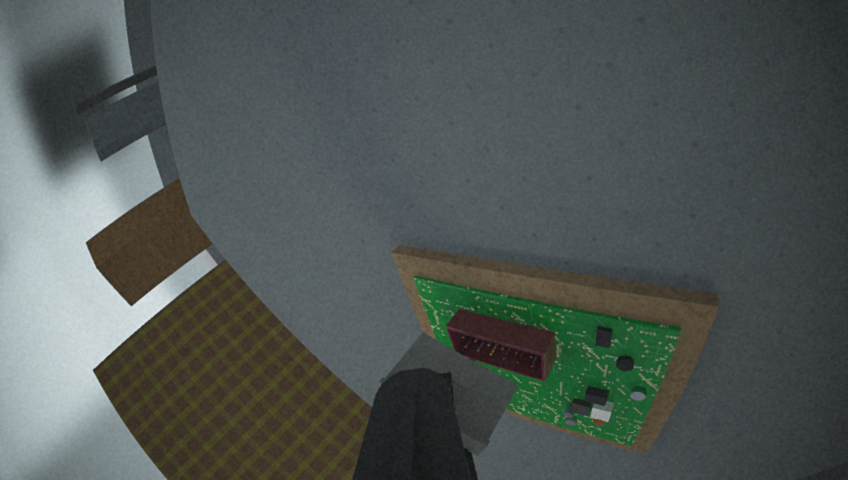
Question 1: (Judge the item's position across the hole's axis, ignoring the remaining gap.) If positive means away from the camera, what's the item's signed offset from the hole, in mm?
-3 mm
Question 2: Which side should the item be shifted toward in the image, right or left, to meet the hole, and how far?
Right, 6 mm
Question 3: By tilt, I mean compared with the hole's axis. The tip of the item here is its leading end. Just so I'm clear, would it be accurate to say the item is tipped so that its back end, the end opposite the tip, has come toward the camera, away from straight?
Yes
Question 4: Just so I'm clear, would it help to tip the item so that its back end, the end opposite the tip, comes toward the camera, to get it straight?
No
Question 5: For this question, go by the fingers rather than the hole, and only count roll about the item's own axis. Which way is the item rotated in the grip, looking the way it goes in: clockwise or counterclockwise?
clockwise
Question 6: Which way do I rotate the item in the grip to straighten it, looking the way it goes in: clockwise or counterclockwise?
counterclockwise
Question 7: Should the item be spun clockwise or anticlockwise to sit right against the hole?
anticlockwise
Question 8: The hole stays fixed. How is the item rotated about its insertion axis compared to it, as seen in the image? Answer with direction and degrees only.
clockwise 22.6 degrees
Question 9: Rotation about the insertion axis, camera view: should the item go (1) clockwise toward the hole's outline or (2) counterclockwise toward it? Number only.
2
